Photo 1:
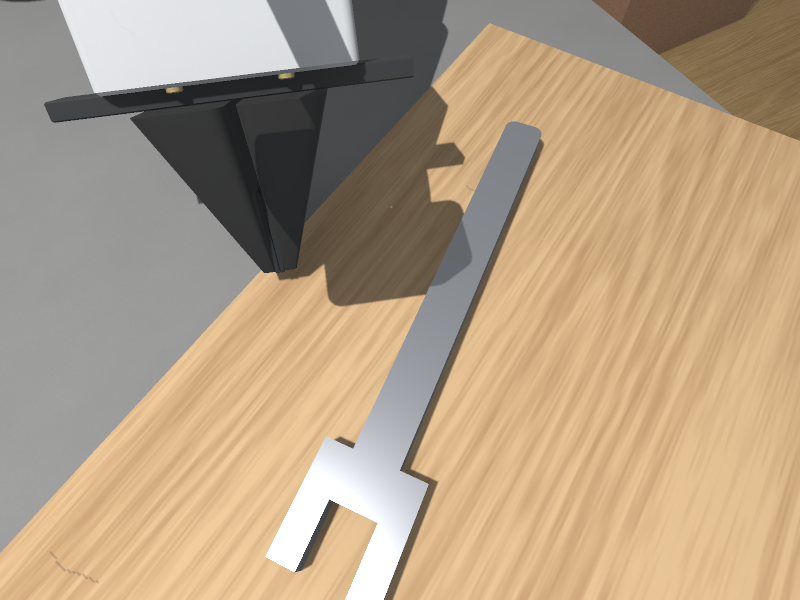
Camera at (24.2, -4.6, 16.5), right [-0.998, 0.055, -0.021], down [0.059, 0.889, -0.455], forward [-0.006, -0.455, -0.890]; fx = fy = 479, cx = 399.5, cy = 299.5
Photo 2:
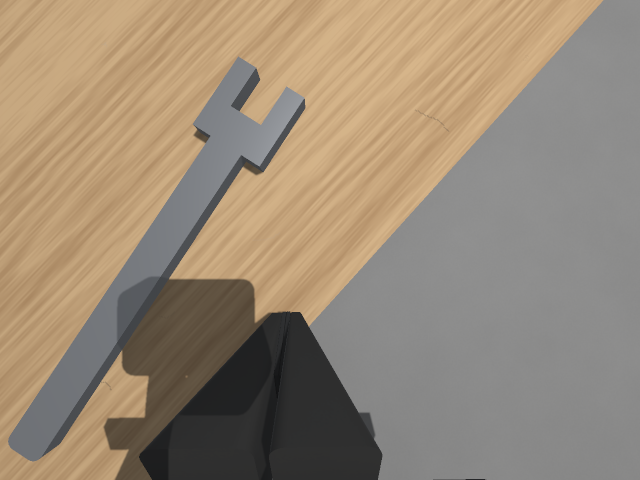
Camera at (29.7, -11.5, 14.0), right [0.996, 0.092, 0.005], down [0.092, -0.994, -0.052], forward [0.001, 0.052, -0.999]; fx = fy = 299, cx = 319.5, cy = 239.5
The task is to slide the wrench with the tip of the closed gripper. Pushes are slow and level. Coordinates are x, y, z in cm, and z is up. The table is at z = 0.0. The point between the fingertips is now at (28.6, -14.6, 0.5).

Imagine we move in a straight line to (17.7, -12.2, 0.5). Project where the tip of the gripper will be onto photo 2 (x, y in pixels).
(50, 248)

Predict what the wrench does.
It slides, and turns clockwise by about 30° (seen from above).
